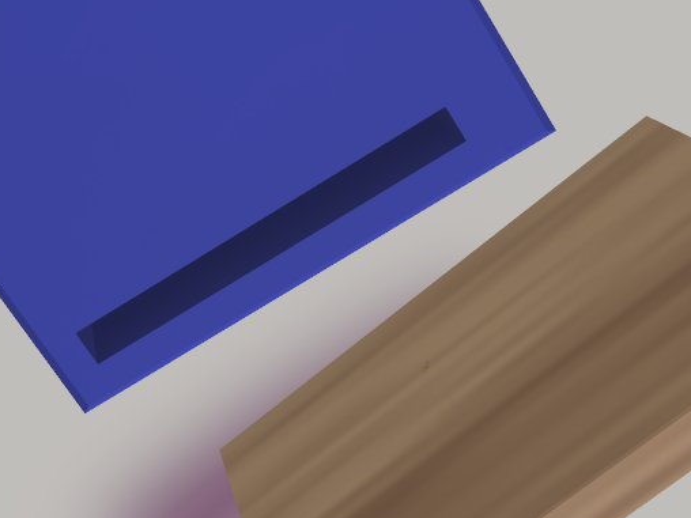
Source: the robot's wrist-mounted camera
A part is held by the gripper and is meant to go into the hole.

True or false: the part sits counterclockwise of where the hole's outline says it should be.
True.
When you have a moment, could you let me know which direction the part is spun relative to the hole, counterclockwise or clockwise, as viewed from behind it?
Counterclockwise
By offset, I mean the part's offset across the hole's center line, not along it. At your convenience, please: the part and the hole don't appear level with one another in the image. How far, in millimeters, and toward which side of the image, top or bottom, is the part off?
Toward the top, 5.7 mm
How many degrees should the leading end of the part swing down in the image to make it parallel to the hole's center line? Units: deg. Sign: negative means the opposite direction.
0
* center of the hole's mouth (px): (266, 239)
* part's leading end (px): (436, 303)
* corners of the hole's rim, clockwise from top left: (75, 333), (445, 106), (466, 141), (97, 364)
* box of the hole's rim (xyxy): [75, 106, 466, 364]
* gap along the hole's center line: 33.8 mm
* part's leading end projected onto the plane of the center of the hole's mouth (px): (350, 205)
